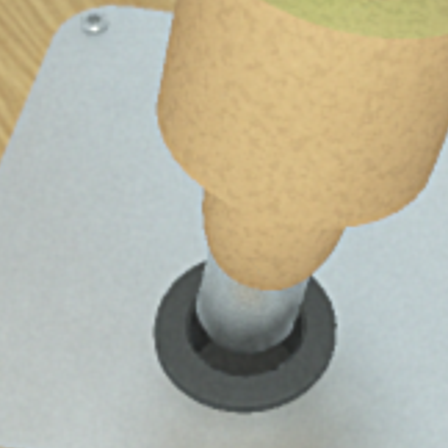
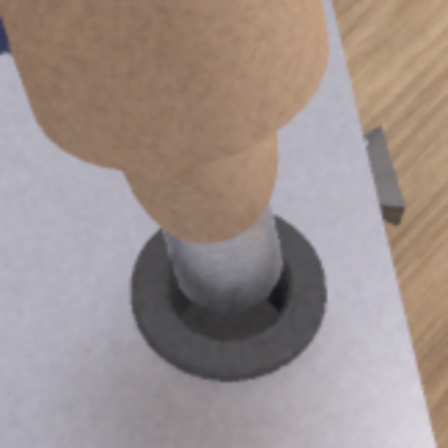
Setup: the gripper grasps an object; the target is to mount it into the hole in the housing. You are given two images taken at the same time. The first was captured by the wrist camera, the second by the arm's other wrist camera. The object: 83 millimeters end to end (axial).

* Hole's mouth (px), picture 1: (246, 323)
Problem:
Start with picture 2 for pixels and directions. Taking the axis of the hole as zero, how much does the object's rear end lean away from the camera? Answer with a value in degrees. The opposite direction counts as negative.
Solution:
8
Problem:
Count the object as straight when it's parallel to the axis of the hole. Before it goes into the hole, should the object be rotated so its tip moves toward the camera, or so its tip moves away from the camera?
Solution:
It should be rotated so its tip moves away from the camera.
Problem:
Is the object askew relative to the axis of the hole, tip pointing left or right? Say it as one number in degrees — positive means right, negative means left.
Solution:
7
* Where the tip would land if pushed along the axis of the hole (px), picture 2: (233, 285)
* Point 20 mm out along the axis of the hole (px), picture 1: (250, 228)
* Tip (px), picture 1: (242, 322)
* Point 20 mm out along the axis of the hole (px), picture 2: (220, 182)
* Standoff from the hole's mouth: 1 mm
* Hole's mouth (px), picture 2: (227, 283)
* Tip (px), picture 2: (232, 281)
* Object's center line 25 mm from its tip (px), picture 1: (281, 186)
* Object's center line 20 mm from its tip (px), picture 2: (202, 162)
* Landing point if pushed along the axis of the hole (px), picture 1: (242, 327)
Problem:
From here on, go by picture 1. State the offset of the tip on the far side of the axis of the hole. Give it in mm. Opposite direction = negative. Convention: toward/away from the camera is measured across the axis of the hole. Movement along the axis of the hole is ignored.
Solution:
-1
